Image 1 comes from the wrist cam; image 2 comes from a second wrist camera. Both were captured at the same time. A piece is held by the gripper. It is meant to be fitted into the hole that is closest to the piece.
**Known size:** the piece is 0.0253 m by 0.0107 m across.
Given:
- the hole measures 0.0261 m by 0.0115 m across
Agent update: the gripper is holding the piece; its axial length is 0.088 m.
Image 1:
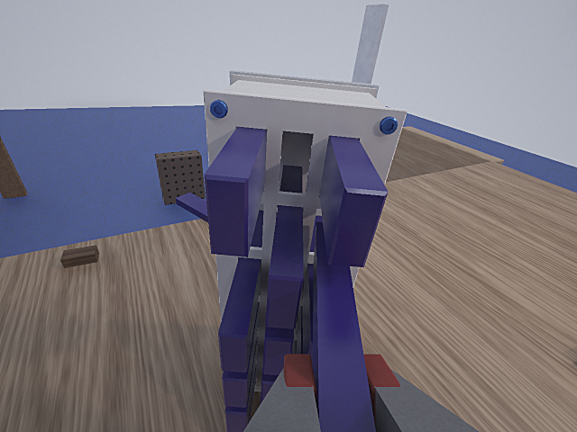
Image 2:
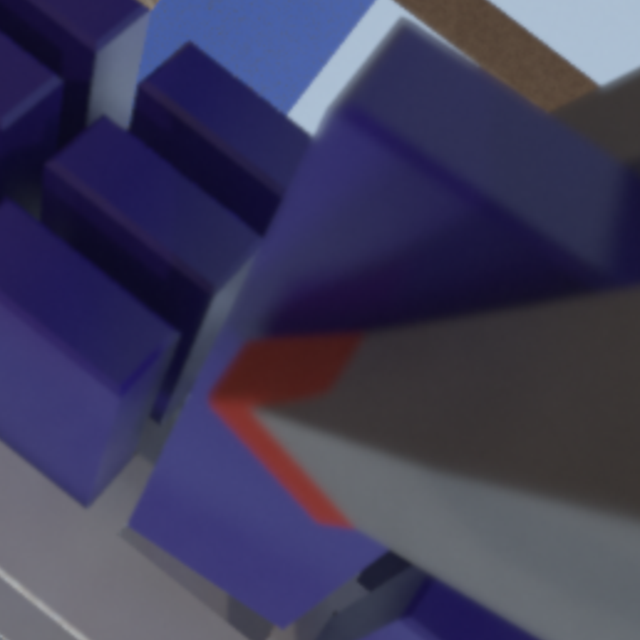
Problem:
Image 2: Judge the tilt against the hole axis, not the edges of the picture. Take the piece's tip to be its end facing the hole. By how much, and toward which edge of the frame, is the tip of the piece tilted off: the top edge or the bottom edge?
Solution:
1.9° toward the bottom edge
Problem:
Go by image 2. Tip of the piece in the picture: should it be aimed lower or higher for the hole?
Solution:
higher
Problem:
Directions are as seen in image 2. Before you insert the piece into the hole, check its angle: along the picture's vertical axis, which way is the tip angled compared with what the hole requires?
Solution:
Down
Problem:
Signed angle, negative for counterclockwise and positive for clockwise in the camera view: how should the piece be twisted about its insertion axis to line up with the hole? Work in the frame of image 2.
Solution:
4.9°
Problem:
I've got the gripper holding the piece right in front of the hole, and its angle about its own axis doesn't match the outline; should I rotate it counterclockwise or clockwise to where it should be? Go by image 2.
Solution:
Rotate it 4.9° clockwise.
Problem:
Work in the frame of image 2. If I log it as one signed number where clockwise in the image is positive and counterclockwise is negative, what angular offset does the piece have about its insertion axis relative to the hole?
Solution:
-4.9°
